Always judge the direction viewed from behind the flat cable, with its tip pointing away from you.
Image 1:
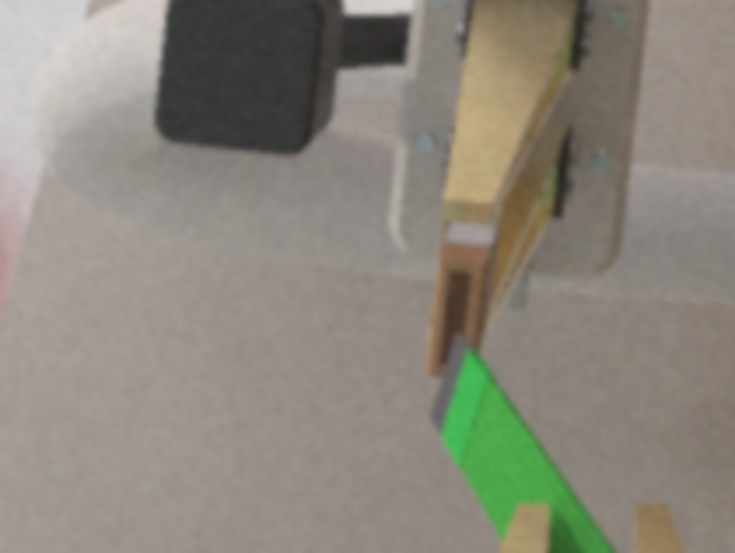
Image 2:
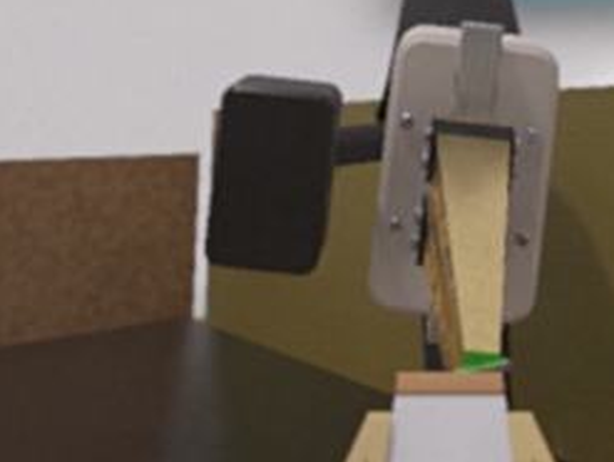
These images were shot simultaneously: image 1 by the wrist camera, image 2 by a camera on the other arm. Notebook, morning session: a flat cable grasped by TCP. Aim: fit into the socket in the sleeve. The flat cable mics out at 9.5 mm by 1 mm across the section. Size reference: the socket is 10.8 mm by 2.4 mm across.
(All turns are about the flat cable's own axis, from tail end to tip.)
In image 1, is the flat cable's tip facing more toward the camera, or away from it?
away

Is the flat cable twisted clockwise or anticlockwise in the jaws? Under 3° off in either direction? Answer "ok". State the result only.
clockwise
